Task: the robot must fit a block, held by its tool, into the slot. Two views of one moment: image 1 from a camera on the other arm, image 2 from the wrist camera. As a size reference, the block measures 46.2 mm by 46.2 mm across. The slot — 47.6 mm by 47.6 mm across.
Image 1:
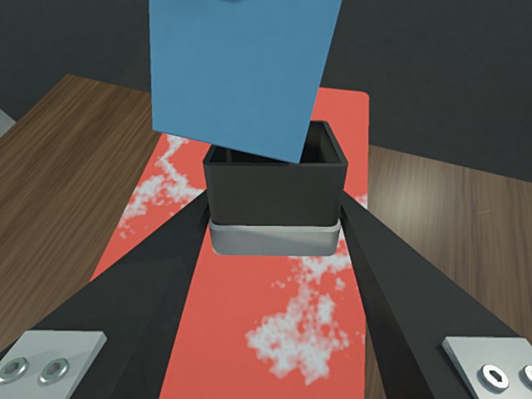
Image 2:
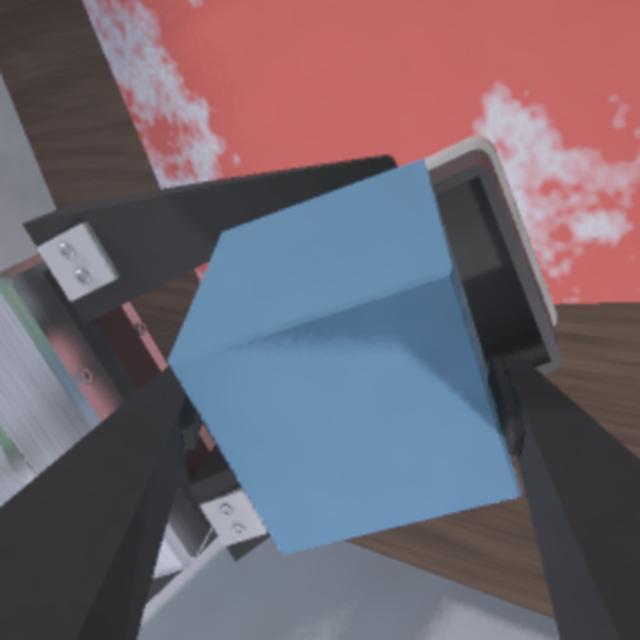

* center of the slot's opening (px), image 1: [275, 138]
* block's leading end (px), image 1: [241, 129]
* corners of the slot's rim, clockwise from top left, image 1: [228, 120], [322, 121], [341, 163], [208, 162]
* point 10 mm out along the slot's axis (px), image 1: [275, 115]
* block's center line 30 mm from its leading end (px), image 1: [254, 41]
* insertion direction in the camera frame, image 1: [0.00, 0.83, 0.56]
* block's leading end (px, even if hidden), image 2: [356, 288]
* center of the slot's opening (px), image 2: [421, 311]
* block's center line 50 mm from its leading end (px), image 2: [355, 413]
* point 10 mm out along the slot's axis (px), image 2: [418, 325]
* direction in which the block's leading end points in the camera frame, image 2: [0.04, -0.57, 0.82]
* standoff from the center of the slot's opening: 7.3 mm
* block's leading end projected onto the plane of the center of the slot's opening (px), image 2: [360, 278]
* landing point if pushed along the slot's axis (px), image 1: [242, 147]

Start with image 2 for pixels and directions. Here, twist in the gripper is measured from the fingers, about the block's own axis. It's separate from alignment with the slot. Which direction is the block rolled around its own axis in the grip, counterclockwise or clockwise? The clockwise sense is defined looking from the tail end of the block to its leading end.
counterclockwise

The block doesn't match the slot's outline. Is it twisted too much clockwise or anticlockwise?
clockwise

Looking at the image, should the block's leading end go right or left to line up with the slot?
right

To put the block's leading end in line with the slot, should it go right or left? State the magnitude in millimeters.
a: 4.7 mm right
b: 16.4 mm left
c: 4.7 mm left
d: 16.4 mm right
d

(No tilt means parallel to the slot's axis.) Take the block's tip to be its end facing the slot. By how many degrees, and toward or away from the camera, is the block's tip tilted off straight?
5 degrees, toward the camera.

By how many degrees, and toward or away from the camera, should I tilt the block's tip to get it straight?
5 degrees, away from the camera.

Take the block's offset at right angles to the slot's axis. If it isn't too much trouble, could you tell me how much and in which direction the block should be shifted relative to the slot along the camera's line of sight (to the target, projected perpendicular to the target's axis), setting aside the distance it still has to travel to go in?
2.7 mm away from the camera

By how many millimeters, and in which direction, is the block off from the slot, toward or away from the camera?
2.7 mm toward the camera

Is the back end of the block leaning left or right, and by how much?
Right, 10°

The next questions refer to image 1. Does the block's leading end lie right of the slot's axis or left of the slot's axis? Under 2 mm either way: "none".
left

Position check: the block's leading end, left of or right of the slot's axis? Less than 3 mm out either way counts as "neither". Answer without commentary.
left

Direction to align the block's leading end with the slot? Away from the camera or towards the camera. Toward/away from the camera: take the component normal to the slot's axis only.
away

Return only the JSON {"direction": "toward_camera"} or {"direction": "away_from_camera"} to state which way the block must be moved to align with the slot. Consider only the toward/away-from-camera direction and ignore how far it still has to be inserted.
{"direction": "away_from_camera"}

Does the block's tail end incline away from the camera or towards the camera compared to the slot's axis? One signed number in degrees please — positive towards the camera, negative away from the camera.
-4
